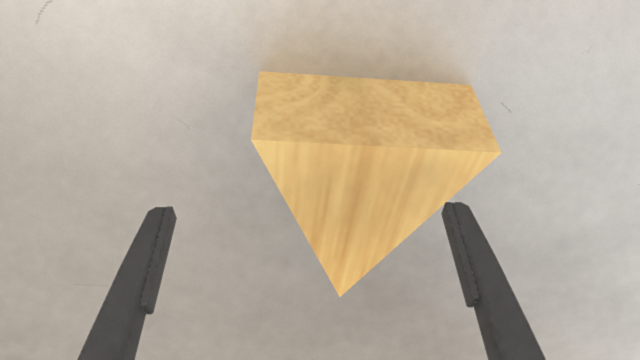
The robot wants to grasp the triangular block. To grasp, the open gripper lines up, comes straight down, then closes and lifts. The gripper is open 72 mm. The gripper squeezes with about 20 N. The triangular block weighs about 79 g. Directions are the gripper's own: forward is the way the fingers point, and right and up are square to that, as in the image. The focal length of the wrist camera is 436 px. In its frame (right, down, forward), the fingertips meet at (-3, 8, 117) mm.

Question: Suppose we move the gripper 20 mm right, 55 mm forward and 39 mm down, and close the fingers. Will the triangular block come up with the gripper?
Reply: Yes

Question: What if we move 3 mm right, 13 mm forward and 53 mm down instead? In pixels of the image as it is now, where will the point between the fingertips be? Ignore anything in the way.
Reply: (317, 270)

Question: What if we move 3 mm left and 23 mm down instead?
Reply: (301, 256)

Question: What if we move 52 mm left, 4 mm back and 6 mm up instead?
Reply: (102, 208)

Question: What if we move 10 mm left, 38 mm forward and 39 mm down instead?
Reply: (285, 196)

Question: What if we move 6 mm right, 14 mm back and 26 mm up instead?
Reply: (337, 182)
